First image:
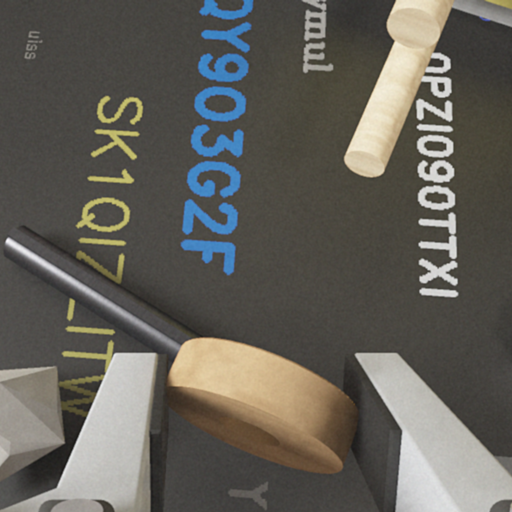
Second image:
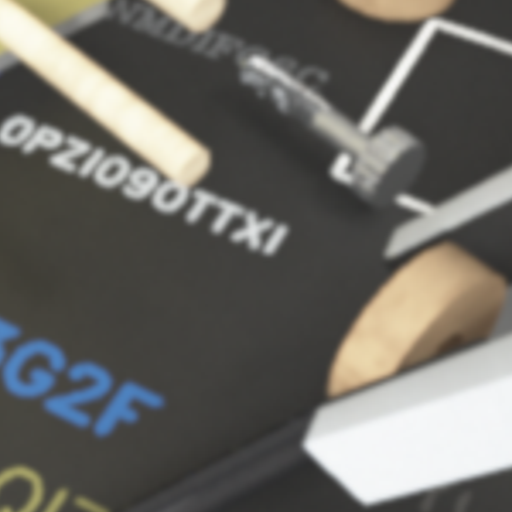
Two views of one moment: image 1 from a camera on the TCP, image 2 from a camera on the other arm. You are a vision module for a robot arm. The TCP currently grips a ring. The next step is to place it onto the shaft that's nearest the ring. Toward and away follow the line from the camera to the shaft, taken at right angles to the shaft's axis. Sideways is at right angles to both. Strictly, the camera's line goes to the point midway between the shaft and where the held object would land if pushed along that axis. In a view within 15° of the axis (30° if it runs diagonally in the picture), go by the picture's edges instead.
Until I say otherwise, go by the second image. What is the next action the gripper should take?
It's lined up and straight, so slide it straight on.
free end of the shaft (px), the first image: [364, 163]
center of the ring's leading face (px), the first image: [269, 384]
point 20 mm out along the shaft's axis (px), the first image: [321, 264]
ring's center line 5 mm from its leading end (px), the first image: [256, 414]
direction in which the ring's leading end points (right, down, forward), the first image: [0.40, -0.86, 0.31]
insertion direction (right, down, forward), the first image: [0.41, -0.86, 0.30]
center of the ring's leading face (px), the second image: [396, 326]
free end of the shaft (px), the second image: [193, 168]
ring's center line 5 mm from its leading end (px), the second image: [424, 347]
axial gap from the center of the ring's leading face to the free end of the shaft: 41.9 mm
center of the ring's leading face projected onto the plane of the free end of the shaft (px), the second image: [192, 166]
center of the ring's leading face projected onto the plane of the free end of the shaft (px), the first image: [364, 161]
